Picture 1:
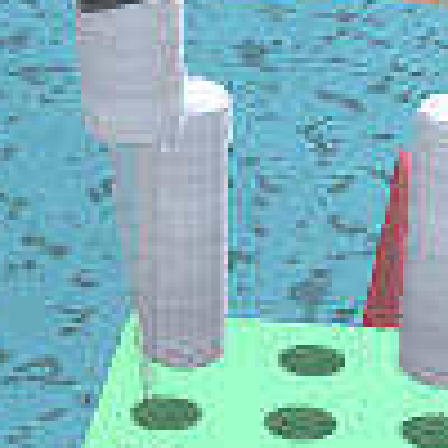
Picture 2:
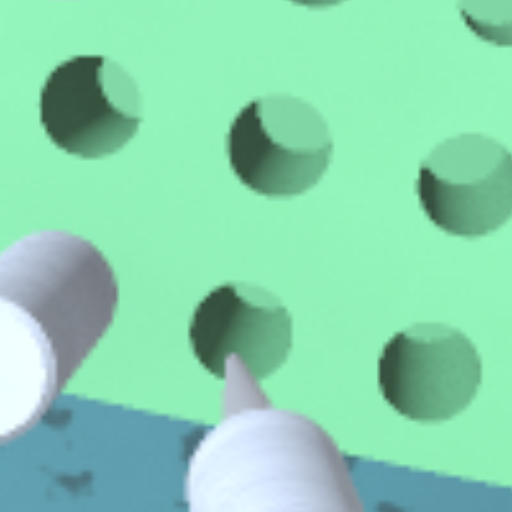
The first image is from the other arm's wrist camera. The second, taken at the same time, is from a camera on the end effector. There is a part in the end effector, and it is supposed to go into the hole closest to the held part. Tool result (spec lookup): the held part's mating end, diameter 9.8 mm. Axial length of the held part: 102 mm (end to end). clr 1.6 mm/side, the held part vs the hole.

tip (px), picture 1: [148, 397]
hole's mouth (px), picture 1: [165, 413]
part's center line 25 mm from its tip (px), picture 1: [142, 275]
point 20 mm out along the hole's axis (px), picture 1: [164, 309]
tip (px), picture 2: [233, 360]
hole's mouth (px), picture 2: [241, 333]
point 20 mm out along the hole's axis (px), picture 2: [227, 365]
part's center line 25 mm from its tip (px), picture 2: [247, 412]
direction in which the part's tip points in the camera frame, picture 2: [-0.03, -0.10, 0.99]
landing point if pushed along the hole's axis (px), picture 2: [235, 356]
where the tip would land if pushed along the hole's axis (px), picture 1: [148, 411]

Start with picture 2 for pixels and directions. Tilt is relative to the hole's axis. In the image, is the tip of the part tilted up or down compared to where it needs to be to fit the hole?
up

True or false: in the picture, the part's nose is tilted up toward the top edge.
True

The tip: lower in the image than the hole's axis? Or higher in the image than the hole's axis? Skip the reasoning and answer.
lower

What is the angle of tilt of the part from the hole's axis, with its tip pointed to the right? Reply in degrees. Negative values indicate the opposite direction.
-9

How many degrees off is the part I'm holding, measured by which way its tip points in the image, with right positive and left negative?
-9°
